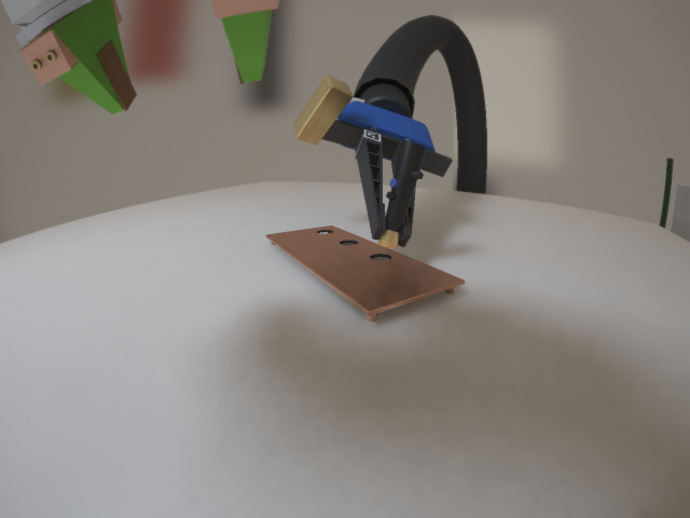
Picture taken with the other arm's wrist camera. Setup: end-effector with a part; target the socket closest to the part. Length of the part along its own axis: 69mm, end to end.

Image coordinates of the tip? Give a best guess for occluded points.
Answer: [387, 247]
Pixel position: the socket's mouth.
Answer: [380, 257]
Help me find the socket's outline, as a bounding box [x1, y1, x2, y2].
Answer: [370, 254, 391, 260]
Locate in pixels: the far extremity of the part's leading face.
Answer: [386, 246]
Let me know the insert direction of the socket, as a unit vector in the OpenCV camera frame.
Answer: [0.01, 0.95, 0.32]
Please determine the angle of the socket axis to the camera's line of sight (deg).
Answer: 71°
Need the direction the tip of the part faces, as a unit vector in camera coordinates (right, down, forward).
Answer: [-0.26, 0.96, 0.12]
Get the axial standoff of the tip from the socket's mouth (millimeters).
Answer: 6.3 mm
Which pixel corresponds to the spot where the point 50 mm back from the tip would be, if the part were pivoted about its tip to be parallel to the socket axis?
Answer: [389, 169]
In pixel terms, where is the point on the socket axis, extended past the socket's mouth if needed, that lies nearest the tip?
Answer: [381, 247]
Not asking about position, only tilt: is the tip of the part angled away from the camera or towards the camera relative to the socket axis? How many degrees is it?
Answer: Towards, 13°
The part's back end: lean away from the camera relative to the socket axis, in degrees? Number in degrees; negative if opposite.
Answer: +13
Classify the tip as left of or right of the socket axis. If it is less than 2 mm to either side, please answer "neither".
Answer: Right
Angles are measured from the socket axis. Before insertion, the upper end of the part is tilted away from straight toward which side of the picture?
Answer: Right
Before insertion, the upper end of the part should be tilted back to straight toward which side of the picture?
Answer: Left
